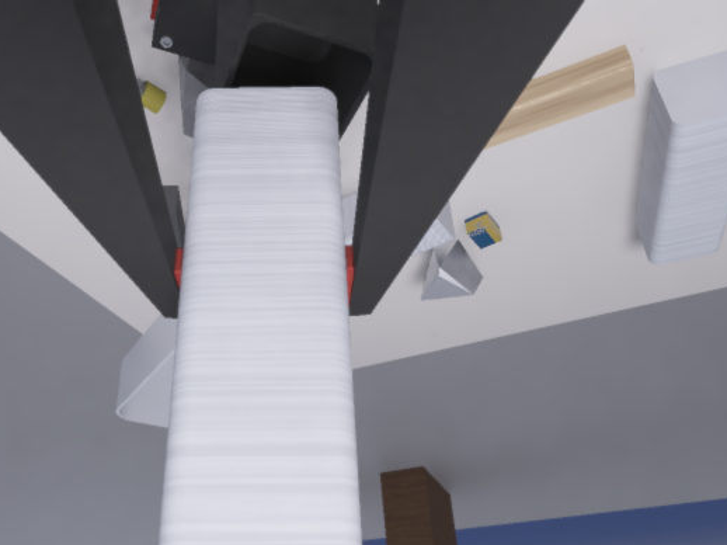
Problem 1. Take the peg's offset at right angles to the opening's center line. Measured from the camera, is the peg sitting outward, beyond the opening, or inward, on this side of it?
Inward
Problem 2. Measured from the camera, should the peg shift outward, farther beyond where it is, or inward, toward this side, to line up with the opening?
Outward
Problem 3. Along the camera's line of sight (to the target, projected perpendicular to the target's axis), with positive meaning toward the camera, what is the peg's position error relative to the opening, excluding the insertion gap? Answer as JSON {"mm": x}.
{"mm": 2}
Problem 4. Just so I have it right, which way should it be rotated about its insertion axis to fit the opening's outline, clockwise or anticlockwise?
Clockwise
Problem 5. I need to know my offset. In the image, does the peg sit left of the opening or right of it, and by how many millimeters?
Left of it, 9 mm
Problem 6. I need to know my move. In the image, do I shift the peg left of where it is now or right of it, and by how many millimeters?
Right of it, 9 mm
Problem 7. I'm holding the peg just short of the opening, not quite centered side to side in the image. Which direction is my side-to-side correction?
Rightward.
